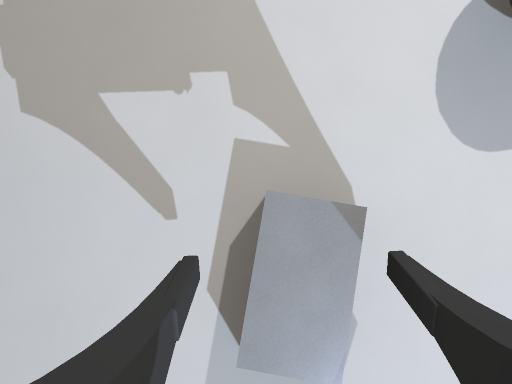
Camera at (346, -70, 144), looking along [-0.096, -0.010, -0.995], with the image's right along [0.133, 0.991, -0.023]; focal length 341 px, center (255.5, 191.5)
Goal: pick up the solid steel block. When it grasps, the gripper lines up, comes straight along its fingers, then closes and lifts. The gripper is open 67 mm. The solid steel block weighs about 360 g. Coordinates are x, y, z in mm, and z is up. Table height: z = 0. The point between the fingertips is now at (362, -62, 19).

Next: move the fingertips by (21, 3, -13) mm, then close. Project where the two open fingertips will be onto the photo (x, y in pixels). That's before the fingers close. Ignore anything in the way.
(219, 316) and (392, 312)

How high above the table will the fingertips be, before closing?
7 mm

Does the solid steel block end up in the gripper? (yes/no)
yes
